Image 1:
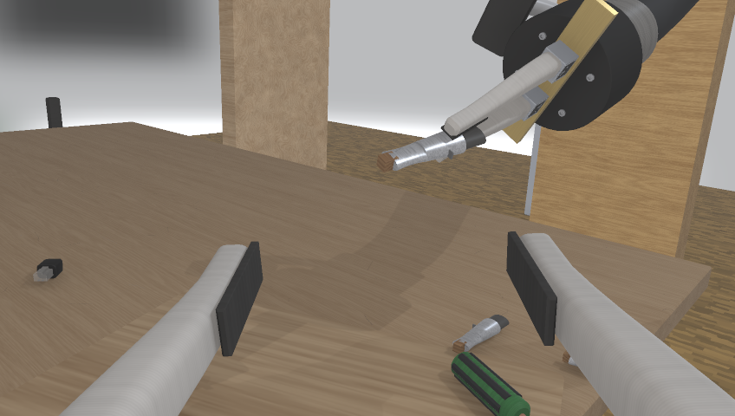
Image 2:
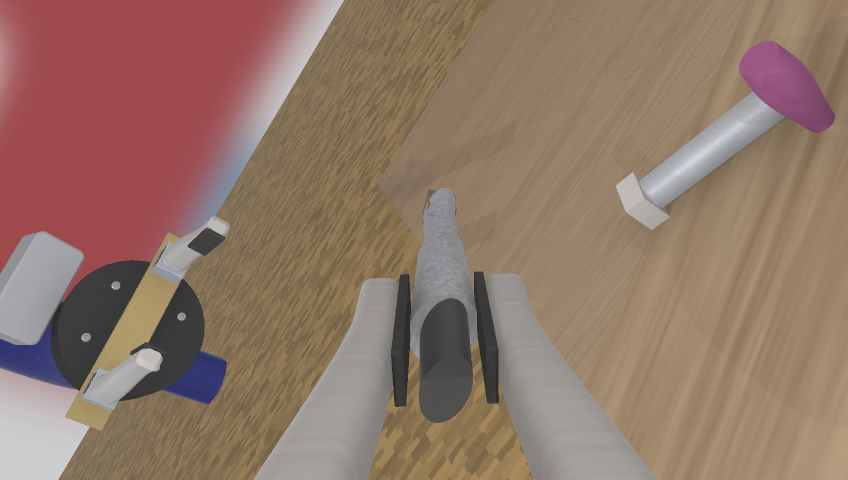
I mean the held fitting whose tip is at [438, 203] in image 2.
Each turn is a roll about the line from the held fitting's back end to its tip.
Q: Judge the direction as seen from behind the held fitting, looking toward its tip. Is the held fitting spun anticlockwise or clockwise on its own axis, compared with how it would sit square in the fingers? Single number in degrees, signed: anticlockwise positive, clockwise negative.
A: -16
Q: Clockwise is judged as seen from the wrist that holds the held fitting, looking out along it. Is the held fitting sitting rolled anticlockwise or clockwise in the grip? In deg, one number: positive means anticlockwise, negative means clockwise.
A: -16
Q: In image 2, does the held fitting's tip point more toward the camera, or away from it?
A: away
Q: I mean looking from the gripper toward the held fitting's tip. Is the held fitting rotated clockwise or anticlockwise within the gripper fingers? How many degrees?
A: clockwise, 16°
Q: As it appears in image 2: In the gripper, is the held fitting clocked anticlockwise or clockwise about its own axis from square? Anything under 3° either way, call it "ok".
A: clockwise
